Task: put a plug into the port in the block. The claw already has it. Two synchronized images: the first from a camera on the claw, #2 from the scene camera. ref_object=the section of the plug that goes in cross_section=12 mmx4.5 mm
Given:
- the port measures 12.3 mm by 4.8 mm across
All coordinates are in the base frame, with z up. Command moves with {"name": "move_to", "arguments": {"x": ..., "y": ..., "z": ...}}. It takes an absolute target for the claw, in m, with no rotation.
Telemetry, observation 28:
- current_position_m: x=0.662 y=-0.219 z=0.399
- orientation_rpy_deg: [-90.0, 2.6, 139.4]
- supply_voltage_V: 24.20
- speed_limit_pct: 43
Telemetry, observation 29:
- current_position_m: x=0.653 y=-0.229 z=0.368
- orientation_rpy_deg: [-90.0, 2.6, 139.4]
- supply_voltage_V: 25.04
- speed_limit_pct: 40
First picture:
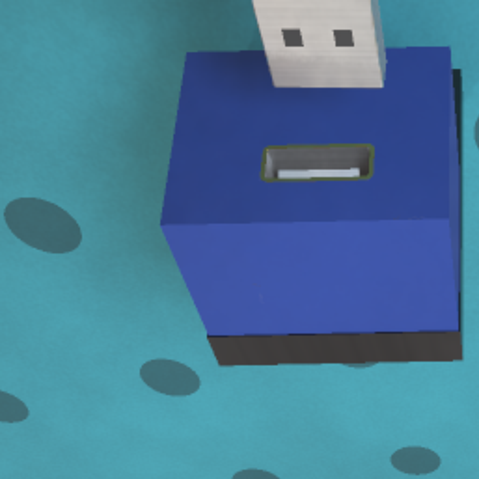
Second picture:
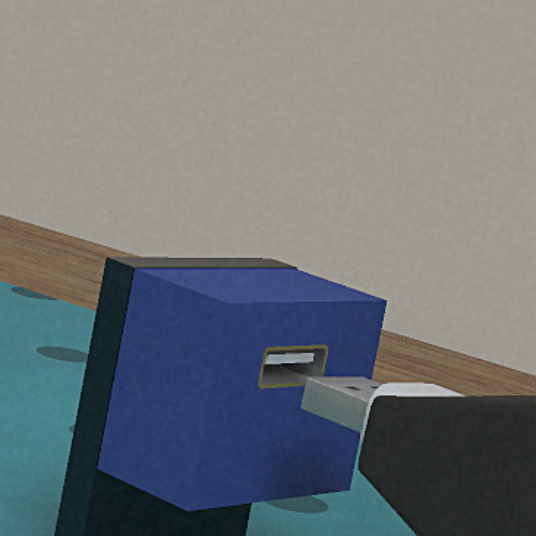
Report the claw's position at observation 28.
x=0.662 y=-0.219 z=0.399
